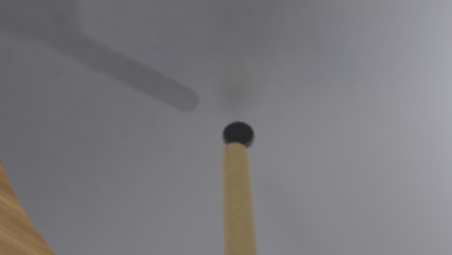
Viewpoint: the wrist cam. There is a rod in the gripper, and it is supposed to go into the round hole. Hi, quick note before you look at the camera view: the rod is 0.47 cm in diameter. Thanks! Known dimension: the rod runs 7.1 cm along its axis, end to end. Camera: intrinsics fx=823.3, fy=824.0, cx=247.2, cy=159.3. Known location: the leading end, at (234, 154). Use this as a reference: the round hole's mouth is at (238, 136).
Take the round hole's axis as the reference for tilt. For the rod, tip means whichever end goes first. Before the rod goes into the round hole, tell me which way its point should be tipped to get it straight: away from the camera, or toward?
Away
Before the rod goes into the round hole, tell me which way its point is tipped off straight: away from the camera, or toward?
Toward
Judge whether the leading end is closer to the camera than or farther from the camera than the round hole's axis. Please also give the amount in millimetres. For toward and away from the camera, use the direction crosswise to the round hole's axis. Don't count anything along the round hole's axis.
closer, 2.0 mm
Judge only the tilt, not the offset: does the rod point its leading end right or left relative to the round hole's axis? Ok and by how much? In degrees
left, 2.4°
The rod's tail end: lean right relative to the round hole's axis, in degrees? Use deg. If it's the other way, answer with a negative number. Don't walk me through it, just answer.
2.4
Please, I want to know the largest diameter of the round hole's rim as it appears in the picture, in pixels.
32 px
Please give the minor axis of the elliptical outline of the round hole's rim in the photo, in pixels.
29 px
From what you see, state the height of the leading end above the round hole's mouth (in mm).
12.2 mm
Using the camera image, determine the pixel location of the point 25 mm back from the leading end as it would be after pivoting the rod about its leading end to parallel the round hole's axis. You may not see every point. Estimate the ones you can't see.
(232, 229)
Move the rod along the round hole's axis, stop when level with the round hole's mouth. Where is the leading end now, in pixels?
(235, 126)
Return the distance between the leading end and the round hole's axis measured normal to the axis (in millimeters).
2.1 mm
